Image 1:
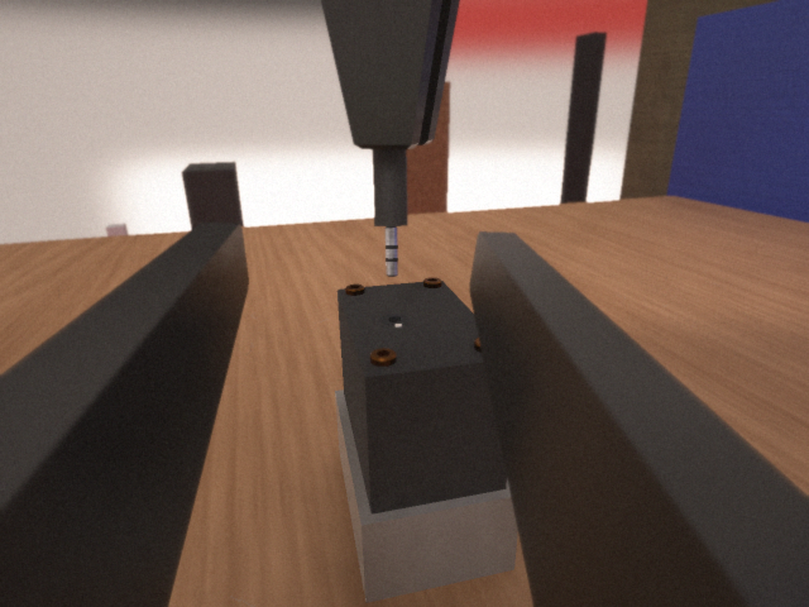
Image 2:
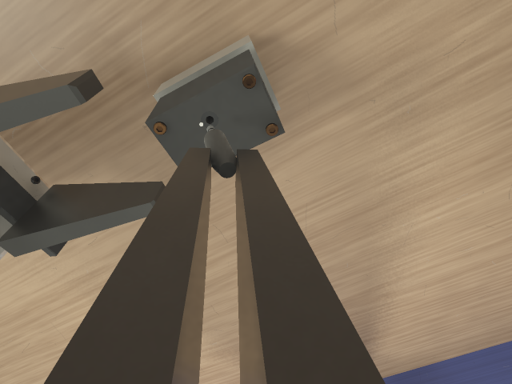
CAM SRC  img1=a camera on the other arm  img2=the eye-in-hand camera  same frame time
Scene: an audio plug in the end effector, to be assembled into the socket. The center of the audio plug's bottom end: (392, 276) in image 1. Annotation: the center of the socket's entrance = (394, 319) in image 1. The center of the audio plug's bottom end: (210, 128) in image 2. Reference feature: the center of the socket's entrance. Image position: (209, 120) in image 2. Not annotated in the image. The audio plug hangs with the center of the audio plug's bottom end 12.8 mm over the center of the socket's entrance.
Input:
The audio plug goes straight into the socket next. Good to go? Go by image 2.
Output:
No. Tilt the audio plug's tail end 10.0° left and 4.9° away from the camera, pivoting on its leading end. Shift the audio plug 0.8 mm left and 0.8 mm away from the camera. Then push it straight in.
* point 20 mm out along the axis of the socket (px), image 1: (393, 252)
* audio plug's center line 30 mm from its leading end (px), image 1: (389, 165)
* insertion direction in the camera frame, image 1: [0.01, 0.93, 0.37]
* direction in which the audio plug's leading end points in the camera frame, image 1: [0.02, 0.98, 0.18]
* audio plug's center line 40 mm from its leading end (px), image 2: (226, 166)
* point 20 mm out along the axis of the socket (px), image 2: (207, 136)
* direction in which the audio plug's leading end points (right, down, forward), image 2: [-0.25, -0.51, 0.82]
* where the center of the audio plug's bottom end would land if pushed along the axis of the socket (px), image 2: (211, 118)
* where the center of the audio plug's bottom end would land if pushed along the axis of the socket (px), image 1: (393, 318)
